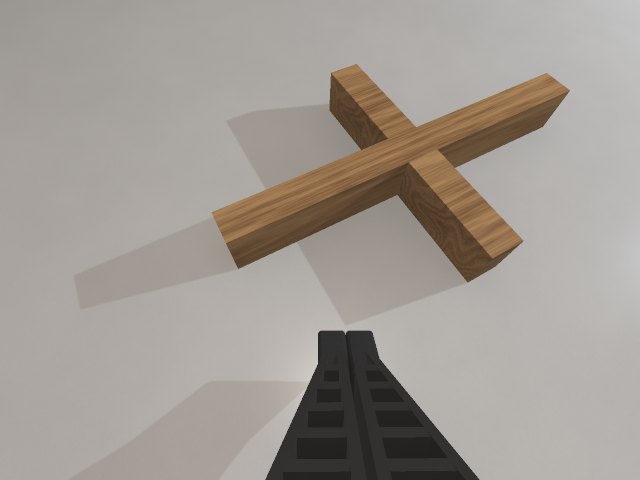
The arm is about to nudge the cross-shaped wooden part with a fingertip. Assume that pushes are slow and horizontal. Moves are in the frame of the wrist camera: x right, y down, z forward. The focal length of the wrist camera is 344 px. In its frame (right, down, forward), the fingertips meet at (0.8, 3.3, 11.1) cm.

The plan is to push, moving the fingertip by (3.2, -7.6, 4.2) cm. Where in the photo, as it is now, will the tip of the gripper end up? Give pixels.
(409, 144)

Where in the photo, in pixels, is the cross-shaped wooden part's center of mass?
(406, 162)

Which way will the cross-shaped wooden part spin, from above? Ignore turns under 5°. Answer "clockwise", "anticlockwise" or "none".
none
